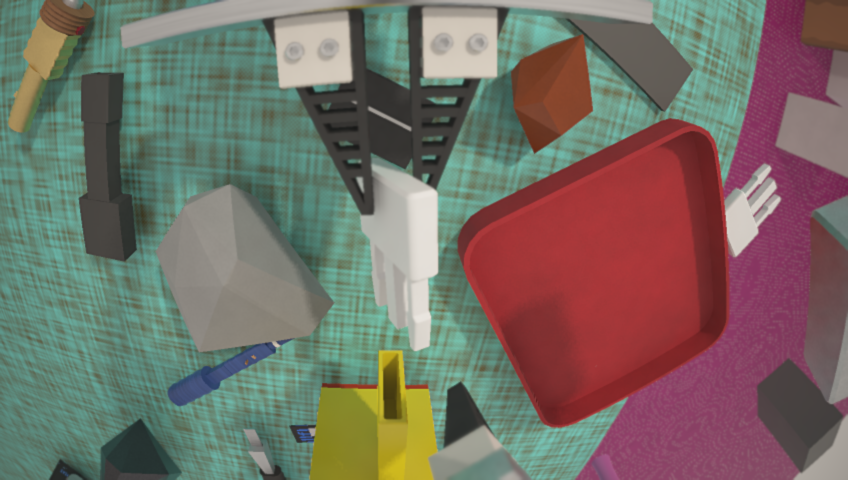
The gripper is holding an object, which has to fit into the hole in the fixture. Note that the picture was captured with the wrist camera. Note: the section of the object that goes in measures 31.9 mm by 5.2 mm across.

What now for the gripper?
Tilt the object's tail end 5 degrees right, pivoting on its leading end. Roll it 24 degrees clockwise, as seen from its tail end. Move the object 2.1 mm left and 4.1 mm towards the camera. Then slide it straight in.

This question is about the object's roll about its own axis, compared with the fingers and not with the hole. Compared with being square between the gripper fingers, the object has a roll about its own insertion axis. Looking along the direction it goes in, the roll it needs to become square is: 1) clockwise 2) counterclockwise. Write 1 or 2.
1

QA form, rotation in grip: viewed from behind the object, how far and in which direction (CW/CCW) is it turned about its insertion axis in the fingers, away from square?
24° CCW
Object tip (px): (400, 322)
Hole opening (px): (391, 383)
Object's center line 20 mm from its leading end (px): (397, 267)
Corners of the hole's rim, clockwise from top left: (382, 352), (398, 352), (402, 419), (383, 419)
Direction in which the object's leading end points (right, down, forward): [0.02, 0.89, 0.45]
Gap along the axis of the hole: 23.1 mm
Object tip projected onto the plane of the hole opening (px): (397, 375)
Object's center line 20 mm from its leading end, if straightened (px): (403, 266)
